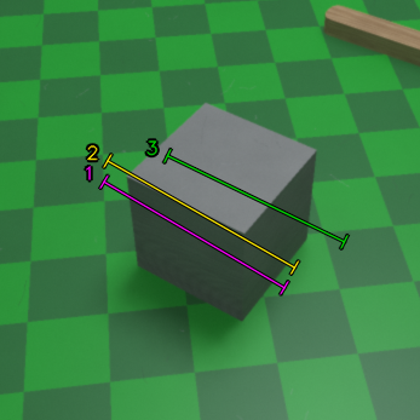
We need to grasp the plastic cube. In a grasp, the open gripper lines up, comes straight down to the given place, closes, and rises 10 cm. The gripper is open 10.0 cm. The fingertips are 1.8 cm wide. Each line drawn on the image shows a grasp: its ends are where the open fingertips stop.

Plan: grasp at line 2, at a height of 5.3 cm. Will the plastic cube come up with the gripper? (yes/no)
yes
